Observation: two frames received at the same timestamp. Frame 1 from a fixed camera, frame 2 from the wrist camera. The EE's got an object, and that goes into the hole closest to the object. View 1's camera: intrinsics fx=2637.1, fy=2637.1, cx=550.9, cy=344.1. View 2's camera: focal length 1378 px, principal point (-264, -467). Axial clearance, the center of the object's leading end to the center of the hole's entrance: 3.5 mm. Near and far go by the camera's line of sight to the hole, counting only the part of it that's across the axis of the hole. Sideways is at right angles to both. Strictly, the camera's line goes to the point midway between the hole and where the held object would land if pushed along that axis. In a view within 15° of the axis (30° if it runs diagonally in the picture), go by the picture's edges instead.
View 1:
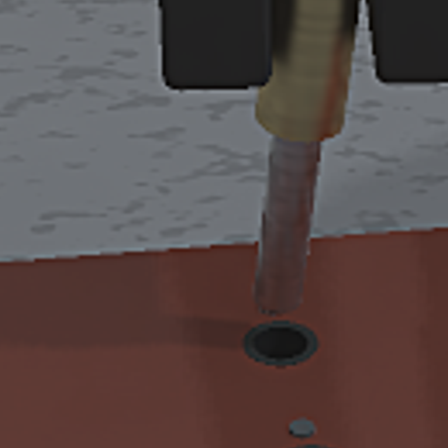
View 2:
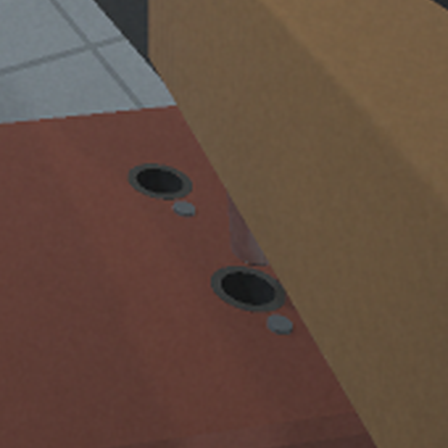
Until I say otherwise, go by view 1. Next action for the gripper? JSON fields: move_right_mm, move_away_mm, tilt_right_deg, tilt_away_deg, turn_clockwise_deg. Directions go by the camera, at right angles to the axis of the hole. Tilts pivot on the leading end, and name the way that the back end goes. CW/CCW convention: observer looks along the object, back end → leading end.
{"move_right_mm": 0.3, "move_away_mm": -0.6, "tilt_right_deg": -6, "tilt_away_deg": 0, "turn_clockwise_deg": 0}

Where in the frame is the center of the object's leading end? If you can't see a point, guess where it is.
(276, 304)

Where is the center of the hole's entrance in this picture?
(280, 343)

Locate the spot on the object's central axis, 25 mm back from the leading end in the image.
(309, 40)

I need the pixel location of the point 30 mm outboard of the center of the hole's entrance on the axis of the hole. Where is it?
(280, 27)

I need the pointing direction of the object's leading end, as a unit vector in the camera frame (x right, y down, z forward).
[-0.16, 0.80, 0.57]

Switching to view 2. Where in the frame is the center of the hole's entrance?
(248, 288)

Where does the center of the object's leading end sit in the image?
(255, 256)

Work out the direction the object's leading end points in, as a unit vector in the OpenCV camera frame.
[0.11, 0.99, 0.11]

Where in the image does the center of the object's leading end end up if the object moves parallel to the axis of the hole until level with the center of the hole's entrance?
(254, 293)

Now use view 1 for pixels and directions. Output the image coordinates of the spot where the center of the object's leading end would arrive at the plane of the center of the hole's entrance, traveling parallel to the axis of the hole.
(276, 338)
